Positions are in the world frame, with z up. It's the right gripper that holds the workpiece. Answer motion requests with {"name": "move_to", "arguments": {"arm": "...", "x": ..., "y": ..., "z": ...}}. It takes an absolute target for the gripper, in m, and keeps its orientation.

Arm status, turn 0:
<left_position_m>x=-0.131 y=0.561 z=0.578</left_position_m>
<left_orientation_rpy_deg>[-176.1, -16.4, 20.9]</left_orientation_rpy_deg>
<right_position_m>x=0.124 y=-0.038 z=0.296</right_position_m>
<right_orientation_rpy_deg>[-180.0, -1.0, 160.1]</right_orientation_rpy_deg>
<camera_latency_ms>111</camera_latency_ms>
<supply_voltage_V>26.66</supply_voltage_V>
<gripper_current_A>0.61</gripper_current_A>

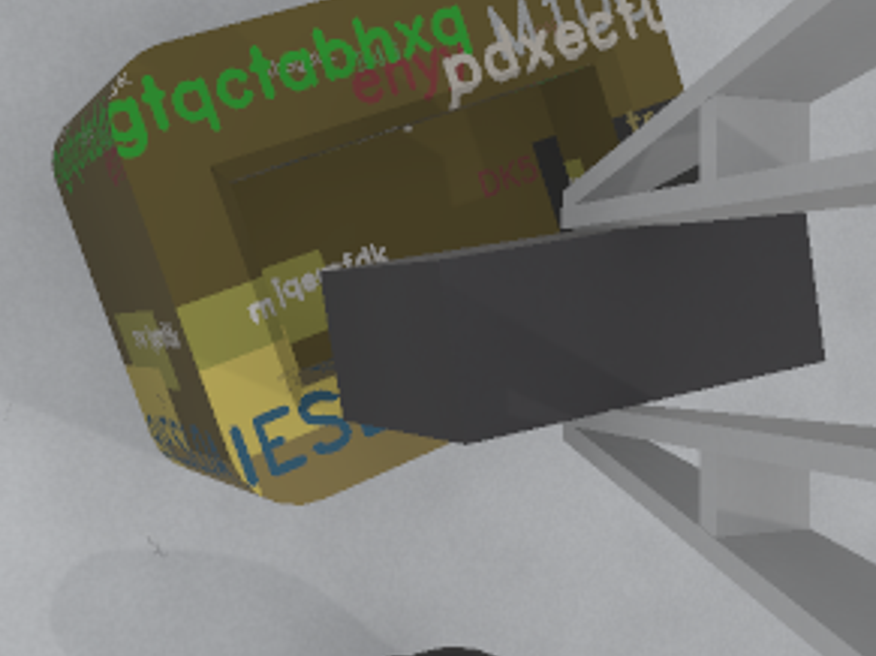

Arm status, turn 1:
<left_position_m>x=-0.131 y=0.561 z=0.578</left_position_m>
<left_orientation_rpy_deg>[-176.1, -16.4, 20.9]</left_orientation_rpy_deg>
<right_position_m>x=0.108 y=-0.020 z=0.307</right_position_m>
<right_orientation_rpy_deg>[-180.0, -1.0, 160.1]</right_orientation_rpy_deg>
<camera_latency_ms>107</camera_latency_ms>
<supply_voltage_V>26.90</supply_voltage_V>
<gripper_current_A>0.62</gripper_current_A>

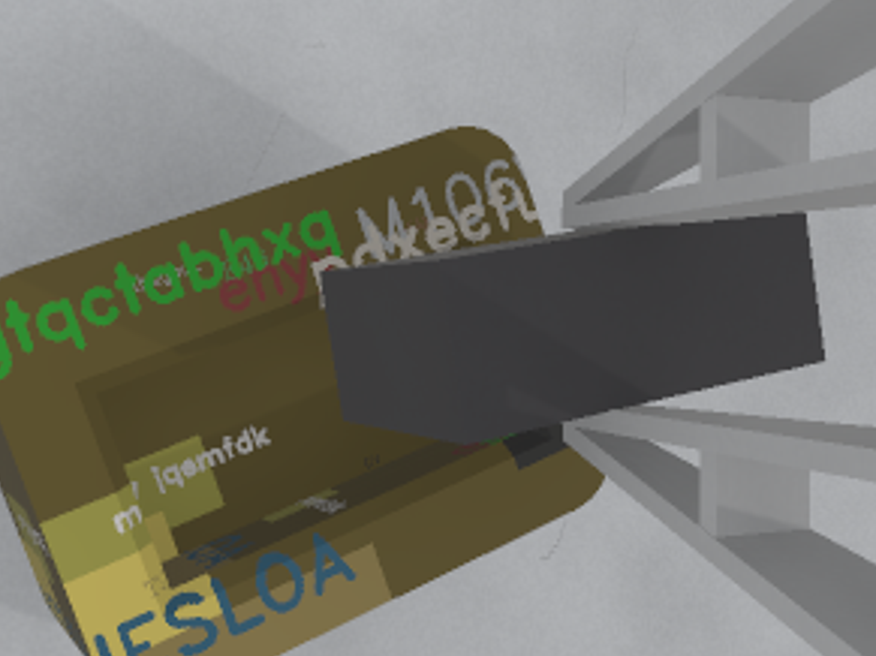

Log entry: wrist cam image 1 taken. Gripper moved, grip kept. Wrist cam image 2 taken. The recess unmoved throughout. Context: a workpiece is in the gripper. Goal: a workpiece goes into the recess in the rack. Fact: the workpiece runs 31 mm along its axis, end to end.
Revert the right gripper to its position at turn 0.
{"name": "move_to", "arguments": {"arm": "right", "x": 0.124, "y": -0.038, "z": 0.296}}
